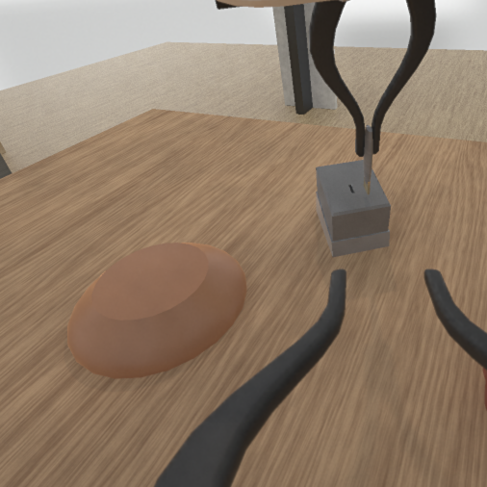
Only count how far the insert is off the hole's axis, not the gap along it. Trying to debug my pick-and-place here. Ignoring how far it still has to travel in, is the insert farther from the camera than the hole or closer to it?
Closer
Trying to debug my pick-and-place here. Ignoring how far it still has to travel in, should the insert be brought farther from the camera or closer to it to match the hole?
Farther
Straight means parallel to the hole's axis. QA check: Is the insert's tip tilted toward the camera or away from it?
The tip is tilted 6° away from the camera.
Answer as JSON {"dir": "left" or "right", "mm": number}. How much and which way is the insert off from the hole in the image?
{"dir": "right", "mm": 9}
